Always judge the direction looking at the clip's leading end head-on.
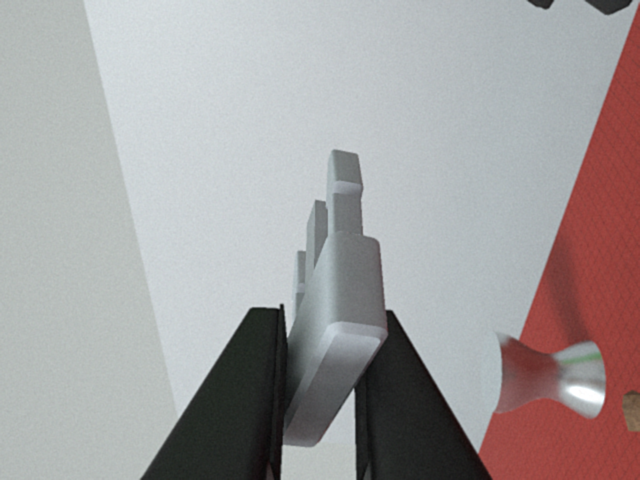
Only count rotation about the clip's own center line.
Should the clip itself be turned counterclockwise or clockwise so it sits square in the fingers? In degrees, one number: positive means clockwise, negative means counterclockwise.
14
